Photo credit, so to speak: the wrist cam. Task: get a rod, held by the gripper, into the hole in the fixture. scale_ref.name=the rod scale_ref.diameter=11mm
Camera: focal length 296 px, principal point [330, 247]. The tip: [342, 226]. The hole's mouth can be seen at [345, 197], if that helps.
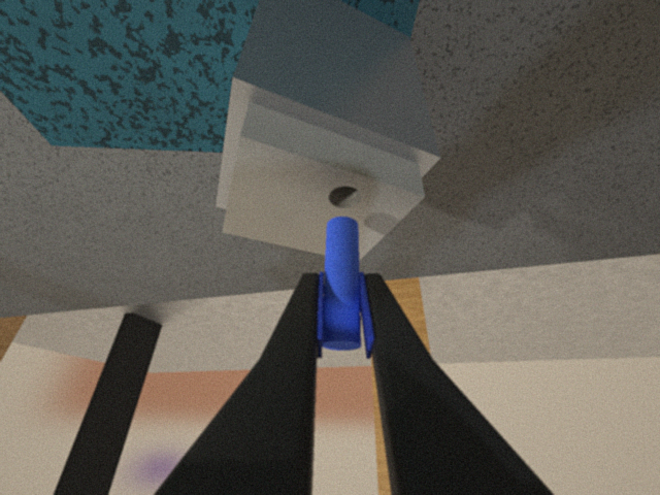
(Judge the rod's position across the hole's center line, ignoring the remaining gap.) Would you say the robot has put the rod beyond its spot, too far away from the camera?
Yes
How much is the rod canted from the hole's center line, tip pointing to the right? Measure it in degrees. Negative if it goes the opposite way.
0.8
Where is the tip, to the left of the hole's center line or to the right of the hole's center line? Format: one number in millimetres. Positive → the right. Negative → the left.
-1.0
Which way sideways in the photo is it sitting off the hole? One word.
left
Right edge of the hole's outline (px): [361, 197]
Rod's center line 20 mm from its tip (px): [342, 278]
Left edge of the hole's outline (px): [328, 198]
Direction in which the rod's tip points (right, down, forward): [0.03, -0.85, 0.53]
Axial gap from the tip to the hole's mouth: 10.2 mm
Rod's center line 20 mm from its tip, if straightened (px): [342, 278]
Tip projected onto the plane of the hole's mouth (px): [342, 203]
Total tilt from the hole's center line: 0.8 deg
